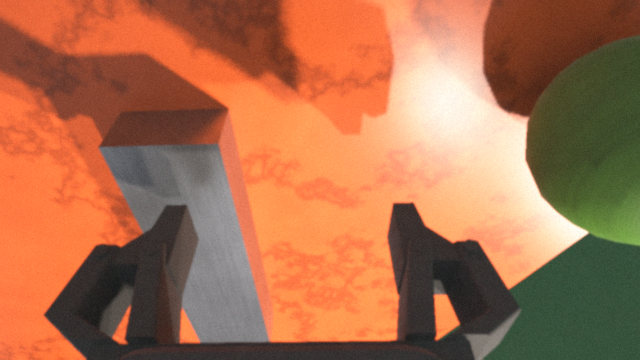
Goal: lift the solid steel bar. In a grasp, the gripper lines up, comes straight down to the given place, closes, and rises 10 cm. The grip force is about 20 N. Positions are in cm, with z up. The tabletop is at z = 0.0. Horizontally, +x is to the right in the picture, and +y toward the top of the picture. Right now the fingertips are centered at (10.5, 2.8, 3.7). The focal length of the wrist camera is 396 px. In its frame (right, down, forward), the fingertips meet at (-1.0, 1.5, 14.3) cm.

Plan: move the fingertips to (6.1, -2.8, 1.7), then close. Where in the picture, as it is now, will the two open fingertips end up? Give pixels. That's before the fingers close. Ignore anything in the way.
(138, 268) and (281, 266)

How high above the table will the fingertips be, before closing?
1.7 cm

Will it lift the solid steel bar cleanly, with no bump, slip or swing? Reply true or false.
true

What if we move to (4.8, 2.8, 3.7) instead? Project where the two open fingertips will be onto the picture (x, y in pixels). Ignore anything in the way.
(35, 224) and (232, 222)

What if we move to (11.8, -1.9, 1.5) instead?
(251, 253) and (397, 251)

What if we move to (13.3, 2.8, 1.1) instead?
(275, 174) and (448, 172)
